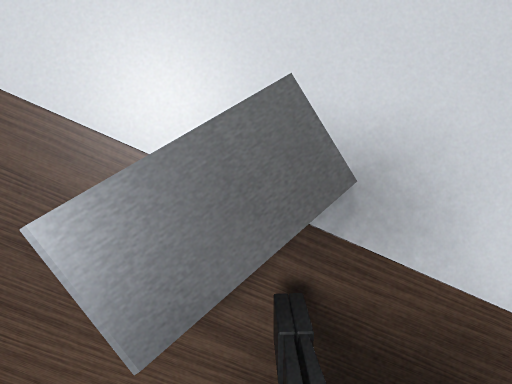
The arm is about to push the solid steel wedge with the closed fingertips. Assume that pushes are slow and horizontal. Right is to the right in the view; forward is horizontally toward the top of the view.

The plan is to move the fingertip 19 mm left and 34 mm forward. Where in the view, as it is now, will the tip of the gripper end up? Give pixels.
(235, 226)

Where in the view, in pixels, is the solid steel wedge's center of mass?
(196, 215)

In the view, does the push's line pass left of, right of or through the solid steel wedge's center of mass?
Right of it

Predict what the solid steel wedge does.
It slides, and turns counterclockwise by about 20° (seen from above).

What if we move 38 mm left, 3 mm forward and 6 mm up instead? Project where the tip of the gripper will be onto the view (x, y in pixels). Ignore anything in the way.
(180, 318)
